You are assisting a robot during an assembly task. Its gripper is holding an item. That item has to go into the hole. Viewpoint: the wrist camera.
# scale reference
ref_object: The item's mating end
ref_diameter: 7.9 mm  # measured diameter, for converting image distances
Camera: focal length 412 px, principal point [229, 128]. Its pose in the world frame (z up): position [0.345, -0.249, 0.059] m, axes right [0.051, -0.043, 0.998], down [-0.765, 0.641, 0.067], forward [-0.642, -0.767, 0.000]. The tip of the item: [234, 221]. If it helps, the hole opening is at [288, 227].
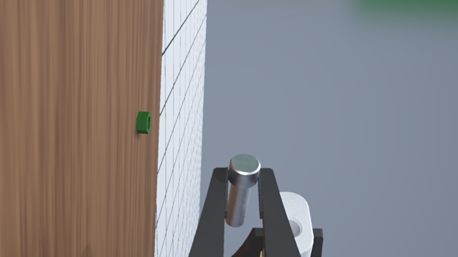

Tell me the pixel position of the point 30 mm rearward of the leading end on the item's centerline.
[244, 167]

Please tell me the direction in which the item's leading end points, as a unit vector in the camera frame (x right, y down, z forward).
[-0.12, 0.79, 0.60]

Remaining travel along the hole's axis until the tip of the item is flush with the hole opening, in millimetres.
5.5 mm

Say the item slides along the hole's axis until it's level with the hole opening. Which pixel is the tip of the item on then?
[234, 229]

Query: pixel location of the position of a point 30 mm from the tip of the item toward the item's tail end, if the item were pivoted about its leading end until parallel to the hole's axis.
[235, 169]

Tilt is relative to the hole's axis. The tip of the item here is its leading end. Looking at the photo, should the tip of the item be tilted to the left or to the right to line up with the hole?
To the right.

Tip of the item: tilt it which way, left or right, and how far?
6° to the right

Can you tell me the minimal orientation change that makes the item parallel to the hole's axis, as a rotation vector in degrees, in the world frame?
[0, 6, 3]

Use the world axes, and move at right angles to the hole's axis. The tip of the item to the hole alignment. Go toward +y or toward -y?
-y

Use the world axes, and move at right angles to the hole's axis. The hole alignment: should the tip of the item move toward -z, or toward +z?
+z

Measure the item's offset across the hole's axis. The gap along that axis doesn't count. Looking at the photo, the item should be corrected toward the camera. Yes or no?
No

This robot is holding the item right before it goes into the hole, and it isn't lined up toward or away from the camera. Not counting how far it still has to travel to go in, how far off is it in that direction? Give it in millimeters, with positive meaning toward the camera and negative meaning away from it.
+4.2 mm

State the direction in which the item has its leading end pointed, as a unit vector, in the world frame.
[-1.00, 0.05, -0.06]

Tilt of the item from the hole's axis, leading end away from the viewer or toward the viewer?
Toward

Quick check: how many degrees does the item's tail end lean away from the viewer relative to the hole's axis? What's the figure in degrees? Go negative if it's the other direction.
+4

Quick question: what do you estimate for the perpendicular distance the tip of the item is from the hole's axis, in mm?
22.8 mm
